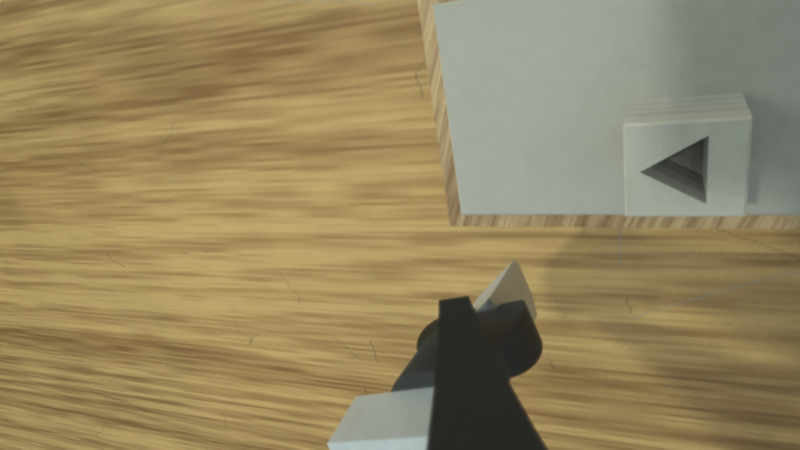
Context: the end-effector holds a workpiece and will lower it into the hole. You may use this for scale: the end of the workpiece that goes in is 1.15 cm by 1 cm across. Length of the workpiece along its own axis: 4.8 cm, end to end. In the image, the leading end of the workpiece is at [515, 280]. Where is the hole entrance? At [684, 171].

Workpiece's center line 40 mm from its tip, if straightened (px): [451, 429]
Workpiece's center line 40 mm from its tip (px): [432, 421]

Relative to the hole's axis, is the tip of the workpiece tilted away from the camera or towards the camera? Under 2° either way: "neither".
neither

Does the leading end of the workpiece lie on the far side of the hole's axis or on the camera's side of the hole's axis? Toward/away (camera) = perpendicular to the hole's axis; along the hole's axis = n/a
Far side

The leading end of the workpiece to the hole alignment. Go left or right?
Right
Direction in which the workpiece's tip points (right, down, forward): [0.43, -0.40, 0.81]
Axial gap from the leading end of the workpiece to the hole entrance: 10.7 mm

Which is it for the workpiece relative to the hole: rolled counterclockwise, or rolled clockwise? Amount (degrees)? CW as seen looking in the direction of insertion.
Counterclockwise, 18°

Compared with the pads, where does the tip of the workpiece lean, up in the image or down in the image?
Down
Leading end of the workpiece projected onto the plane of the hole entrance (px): [526, 254]
